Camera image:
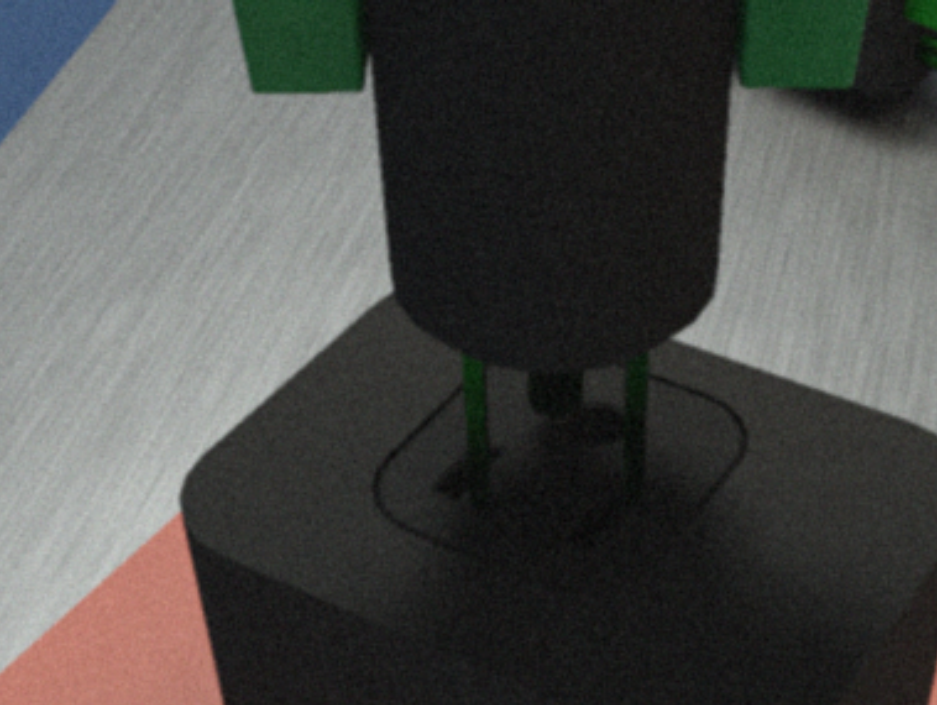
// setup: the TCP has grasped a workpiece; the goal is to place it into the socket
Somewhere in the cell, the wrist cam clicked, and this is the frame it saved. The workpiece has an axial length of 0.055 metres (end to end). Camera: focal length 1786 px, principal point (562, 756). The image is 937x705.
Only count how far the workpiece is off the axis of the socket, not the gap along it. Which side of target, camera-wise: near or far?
Near.
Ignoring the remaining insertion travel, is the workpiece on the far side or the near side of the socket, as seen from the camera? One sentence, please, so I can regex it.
It is on the near side.
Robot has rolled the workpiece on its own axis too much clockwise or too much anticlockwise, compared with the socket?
anticlockwise
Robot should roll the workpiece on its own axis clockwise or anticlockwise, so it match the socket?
clockwise
